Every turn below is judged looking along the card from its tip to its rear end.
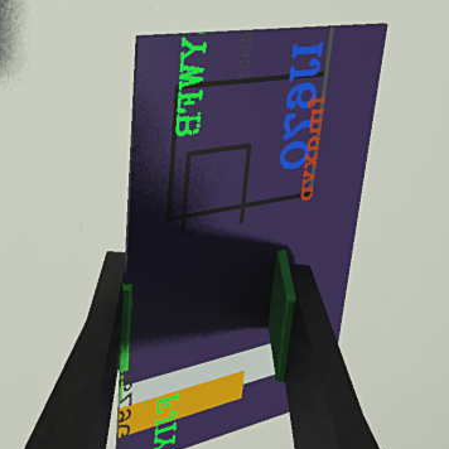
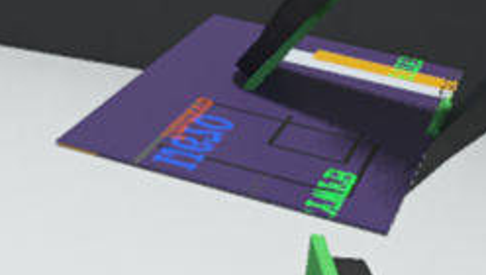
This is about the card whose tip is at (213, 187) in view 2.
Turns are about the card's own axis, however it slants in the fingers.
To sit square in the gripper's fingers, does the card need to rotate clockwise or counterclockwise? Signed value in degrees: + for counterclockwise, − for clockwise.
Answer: -32
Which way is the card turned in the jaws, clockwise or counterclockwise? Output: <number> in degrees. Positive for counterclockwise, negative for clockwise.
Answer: 32
